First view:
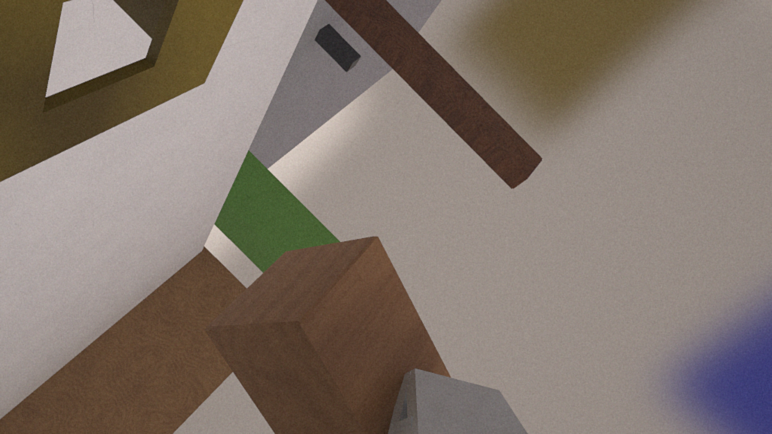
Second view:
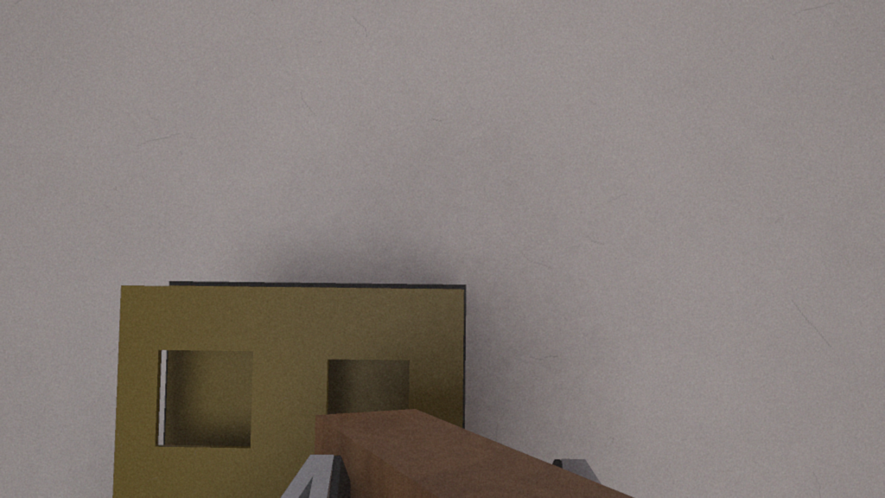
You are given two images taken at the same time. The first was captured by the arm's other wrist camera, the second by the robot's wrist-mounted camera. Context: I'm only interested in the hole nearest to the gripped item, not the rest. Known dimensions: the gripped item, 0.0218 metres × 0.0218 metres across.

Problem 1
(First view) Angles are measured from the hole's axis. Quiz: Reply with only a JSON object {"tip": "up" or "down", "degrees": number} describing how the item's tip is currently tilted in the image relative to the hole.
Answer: {"tip": "up", "degrees": 14}
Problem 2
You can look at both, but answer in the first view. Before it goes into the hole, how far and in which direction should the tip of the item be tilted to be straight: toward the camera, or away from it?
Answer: 21° away from the camera
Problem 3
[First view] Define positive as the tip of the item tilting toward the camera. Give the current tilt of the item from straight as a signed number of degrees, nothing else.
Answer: 21
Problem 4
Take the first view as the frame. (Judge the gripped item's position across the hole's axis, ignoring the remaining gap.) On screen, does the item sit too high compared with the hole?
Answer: No
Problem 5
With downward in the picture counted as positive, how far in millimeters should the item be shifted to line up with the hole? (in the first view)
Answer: -7.4 mm
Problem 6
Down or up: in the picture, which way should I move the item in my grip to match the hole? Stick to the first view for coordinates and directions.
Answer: up
